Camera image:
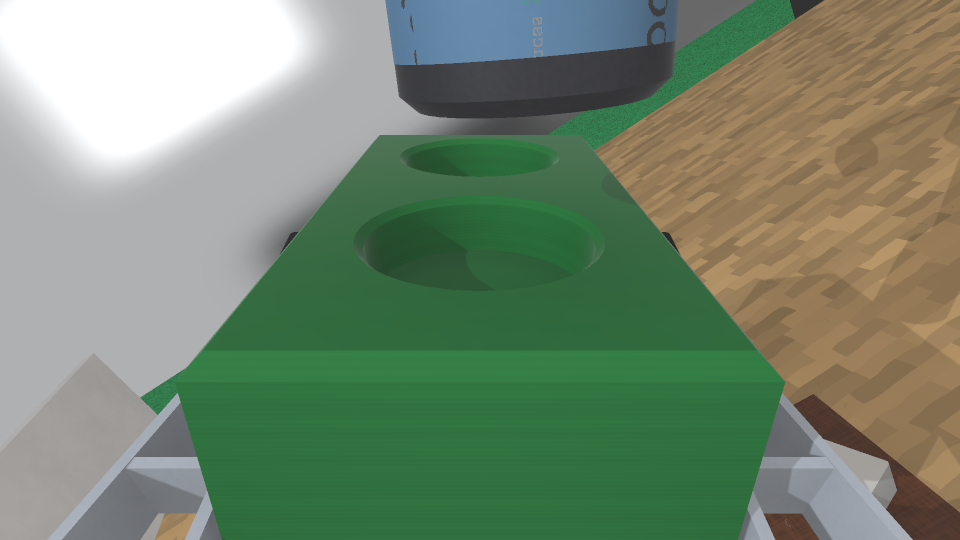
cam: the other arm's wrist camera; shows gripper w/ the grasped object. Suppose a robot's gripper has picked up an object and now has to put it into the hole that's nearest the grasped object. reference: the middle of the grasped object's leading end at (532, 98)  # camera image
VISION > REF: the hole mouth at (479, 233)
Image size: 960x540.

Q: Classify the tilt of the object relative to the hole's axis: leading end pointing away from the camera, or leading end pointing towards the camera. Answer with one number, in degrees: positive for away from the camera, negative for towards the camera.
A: -1

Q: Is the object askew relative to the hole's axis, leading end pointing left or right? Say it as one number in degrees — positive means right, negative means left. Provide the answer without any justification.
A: 5

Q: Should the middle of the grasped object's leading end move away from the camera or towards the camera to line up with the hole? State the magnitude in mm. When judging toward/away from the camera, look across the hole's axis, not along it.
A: away, 5 mm

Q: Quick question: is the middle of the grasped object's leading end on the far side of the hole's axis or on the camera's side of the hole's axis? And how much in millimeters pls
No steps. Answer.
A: camera's side, 5 mm
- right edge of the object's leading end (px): (651, 89)
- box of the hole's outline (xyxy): [362, 198, 596, 285]
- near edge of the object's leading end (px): (539, 115)
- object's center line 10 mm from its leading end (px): (529, 15)
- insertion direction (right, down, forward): [0.00, 0.90, 0.43]
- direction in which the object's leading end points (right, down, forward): [0.08, 0.91, 0.40]
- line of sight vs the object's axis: 83 degrees
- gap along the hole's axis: 21 mm
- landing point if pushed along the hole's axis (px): (526, 246)
